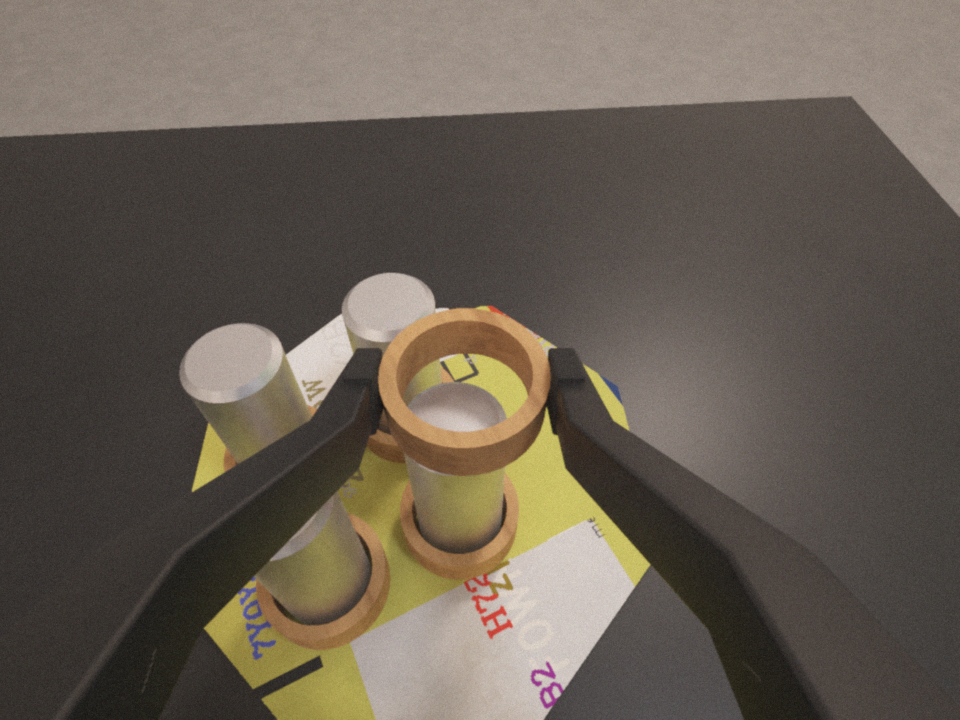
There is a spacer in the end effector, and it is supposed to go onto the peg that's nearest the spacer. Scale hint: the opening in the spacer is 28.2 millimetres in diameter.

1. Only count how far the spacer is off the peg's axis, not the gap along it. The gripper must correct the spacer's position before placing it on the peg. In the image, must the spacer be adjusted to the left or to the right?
To the left
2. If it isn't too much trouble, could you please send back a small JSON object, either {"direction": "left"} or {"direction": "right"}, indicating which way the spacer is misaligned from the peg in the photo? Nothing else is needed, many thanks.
{"direction": "right"}
